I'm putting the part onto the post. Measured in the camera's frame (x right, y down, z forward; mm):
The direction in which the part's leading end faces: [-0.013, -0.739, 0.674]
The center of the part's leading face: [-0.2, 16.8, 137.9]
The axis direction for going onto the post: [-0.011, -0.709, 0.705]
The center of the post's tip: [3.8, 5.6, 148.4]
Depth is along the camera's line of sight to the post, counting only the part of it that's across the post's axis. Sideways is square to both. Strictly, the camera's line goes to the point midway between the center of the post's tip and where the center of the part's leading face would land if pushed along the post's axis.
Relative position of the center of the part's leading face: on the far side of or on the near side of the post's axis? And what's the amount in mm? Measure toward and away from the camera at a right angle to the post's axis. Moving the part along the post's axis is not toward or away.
Far side, 0.3 mm
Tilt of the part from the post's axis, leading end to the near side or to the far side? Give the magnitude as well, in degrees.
Near side, 2°
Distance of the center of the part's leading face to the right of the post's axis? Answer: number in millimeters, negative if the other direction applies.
-4.2
